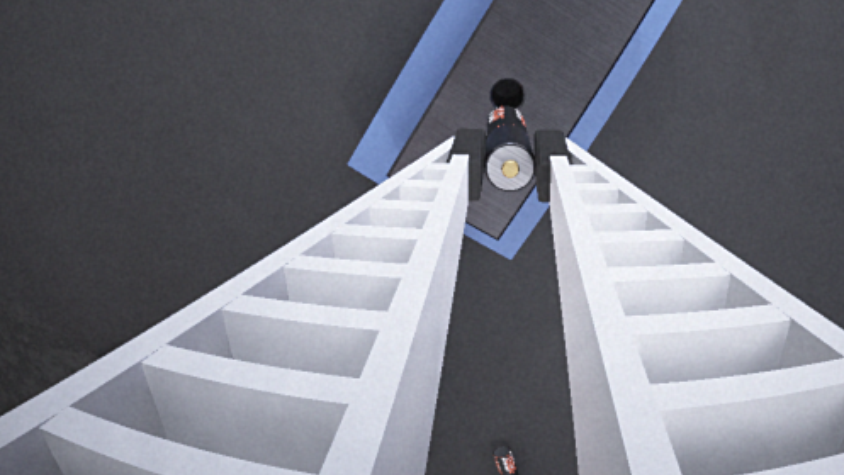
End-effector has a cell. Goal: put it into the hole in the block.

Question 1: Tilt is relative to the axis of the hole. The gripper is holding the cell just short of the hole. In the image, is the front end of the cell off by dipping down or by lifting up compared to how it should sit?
down
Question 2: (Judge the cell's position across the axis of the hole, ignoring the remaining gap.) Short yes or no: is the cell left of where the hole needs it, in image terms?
Yes
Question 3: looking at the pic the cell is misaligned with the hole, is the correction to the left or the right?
to the right
